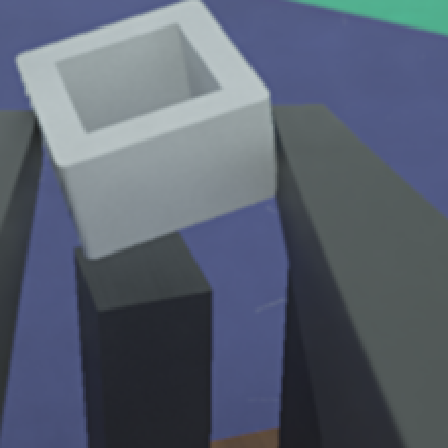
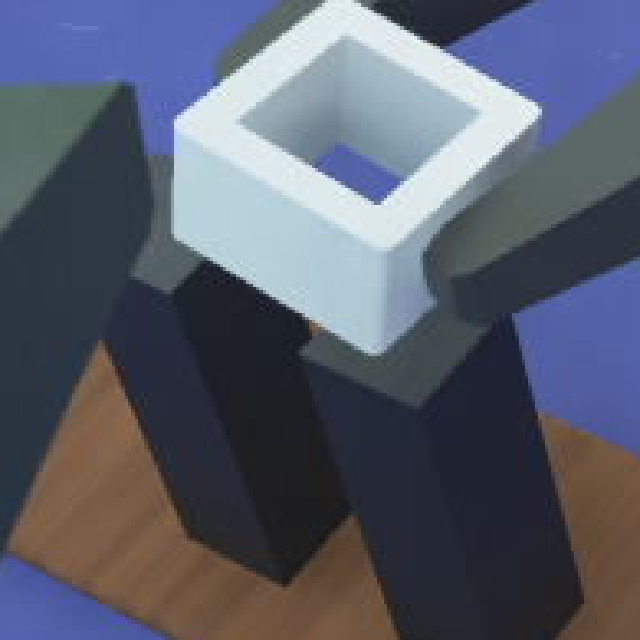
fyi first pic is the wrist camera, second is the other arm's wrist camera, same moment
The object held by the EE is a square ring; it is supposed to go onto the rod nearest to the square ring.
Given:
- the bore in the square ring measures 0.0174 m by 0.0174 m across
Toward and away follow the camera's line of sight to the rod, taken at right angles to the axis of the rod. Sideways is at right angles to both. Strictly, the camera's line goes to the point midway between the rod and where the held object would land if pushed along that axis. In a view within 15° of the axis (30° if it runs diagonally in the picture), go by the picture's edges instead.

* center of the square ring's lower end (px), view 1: [155, 168]
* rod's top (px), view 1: [140, 268]
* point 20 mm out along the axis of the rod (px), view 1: [137, 143]
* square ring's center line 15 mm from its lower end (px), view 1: [135, 79]
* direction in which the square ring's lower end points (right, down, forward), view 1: [0.18, 0.75, 0.63]
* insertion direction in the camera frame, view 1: [0.02, 0.88, 0.47]
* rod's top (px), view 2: [404, 329]
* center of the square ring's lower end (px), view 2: [352, 225]
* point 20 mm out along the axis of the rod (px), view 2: [365, 202]
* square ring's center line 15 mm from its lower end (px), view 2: [360, 121]
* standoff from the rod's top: 15.6 mm
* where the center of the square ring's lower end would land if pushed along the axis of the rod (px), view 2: [383, 323]
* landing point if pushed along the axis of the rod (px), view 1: [157, 263]
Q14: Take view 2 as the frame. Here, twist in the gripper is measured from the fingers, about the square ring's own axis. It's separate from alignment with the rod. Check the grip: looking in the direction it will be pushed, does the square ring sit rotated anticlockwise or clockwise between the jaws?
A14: It sits rotated anticlockwise between the jaws.
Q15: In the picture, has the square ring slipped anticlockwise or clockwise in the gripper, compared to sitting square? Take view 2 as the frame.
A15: anticlockwise
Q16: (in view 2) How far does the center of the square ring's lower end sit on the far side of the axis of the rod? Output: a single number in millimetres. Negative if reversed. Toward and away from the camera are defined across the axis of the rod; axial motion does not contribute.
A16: +1.7
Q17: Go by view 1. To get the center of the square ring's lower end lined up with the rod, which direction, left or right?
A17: left
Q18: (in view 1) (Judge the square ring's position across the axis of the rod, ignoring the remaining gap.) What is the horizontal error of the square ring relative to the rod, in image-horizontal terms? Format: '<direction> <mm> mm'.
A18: right 2.4 mm
